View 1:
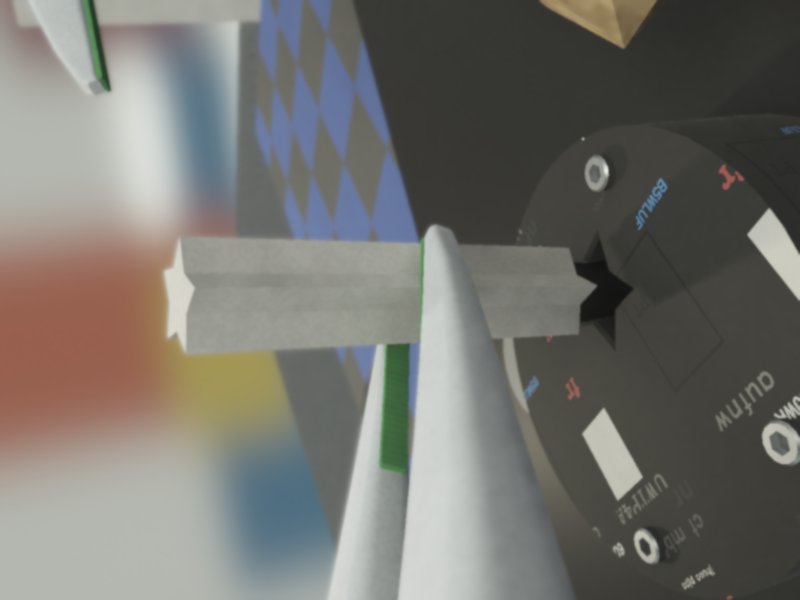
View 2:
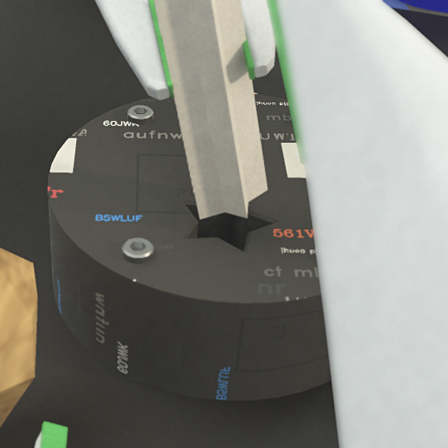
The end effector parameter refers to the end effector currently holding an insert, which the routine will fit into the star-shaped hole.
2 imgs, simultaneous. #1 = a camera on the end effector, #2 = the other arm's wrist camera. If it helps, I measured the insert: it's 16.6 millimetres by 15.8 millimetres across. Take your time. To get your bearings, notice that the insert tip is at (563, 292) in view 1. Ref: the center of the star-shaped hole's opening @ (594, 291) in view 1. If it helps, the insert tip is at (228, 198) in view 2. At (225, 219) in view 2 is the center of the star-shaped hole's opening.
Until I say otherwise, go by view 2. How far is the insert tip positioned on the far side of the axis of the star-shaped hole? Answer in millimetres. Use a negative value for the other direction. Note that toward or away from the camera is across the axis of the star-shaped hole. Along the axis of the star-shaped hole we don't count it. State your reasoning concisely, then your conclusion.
View 2: tip at (228, 198), star-shaped hole at (225, 219)
View 1: tip at (563, 292), star-shaped hole at (594, 291)
Let g be the gap along the axis, d the offset away from view 2's camera, and s the offset to the right in view 2
s ≈ 0.2 mm
In view 2 it looks 4.6 mm out along the axis: 0.8 g + 0.6 d = 4.6
In view 1 it looks -0.8 mm across the axis (down is positive): 0.9 d + 0.43 s = -0.8
Solving: g = 6.5 mm, d = -1.0 mm
Final answer: -1.0
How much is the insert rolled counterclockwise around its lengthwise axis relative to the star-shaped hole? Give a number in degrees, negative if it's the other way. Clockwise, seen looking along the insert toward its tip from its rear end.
+6
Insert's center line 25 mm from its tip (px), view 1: (458, 294)
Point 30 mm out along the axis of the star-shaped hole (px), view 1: (456, 316)
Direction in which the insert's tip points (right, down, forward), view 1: [0.86, -0.01, 0.52]
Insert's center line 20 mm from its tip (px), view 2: (214, 120)
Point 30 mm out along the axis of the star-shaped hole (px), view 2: (237, 101)
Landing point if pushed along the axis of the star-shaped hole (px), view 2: (225, 222)
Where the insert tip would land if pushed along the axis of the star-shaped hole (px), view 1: (592, 287)
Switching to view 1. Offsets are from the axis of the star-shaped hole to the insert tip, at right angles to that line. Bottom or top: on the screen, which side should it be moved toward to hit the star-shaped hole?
bottom
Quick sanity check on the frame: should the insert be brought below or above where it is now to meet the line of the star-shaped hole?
Below
